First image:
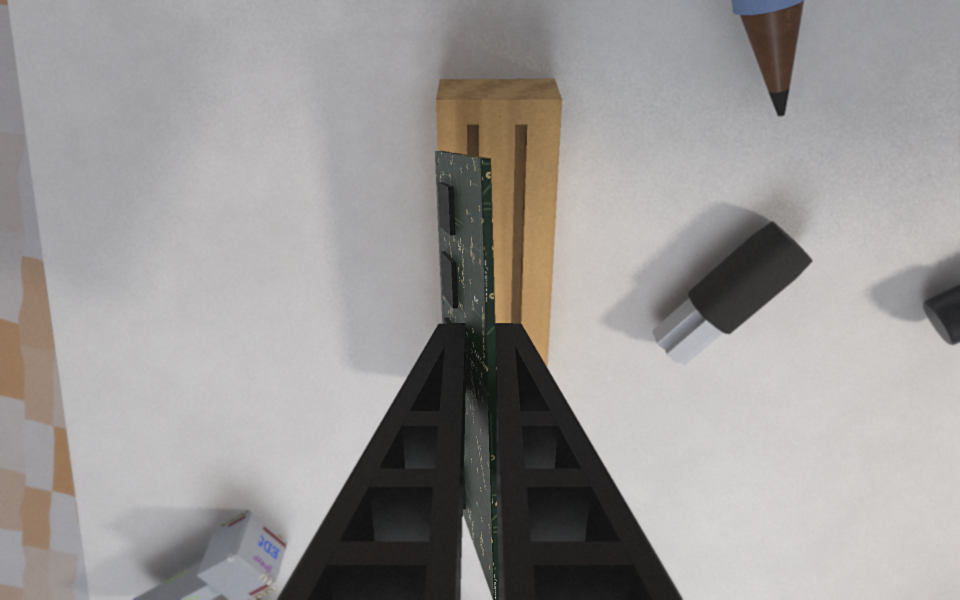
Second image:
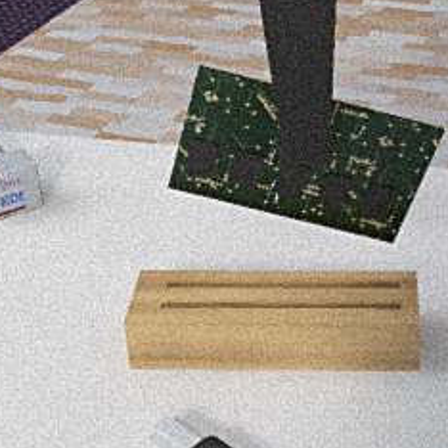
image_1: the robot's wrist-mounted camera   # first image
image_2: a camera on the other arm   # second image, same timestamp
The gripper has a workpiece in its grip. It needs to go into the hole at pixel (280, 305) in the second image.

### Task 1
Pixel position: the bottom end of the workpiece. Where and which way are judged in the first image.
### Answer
(445, 320)

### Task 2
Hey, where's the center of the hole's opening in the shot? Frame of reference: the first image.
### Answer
(517, 272)

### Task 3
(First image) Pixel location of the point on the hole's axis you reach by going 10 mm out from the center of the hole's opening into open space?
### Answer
(519, 292)

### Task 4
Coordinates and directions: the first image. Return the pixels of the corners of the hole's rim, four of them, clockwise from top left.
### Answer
(515, 126), (527, 126), (519, 391), (509, 391)

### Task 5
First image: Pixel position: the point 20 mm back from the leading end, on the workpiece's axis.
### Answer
(460, 345)

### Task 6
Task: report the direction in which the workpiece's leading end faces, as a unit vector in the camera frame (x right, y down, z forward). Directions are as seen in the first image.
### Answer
[-0.20, -0.22, 0.96]

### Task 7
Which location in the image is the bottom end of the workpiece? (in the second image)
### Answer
(281, 214)

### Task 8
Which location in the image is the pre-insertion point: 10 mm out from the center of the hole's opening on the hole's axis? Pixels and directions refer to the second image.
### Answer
(278, 279)

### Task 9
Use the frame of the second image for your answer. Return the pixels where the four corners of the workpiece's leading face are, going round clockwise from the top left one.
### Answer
(172, 186), (388, 239), (388, 243), (172, 189)

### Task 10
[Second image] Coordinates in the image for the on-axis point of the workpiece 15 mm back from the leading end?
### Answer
(293, 181)

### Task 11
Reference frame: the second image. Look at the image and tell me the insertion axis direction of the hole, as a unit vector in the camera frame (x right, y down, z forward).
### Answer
[0.04, 0.90, 0.44]

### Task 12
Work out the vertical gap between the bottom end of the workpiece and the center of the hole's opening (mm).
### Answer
22.7

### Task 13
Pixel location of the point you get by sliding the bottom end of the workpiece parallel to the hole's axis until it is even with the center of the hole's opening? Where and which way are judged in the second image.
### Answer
(284, 273)

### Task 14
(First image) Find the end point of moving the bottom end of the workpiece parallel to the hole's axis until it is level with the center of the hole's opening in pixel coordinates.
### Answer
(449, 271)

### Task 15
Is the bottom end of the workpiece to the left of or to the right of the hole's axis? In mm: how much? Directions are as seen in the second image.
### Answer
2.0 mm right

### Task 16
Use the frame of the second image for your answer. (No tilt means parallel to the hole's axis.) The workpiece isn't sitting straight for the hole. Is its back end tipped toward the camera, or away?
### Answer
Toward

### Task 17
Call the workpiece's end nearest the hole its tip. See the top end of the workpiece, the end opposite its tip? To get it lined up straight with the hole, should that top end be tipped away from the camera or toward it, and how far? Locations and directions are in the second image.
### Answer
Away from the camera, 13.6 degrees.

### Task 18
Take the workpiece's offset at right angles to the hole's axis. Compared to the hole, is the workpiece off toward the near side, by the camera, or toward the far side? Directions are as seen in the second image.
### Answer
Toward the far side, 16.9 mm.

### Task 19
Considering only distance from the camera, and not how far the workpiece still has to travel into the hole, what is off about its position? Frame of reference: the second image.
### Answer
It is too far from the camera

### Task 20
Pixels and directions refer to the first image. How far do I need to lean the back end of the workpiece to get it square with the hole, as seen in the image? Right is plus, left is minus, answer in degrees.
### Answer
-11.5°

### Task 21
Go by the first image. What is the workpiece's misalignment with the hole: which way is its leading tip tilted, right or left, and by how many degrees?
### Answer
Left, 11.5 degrees
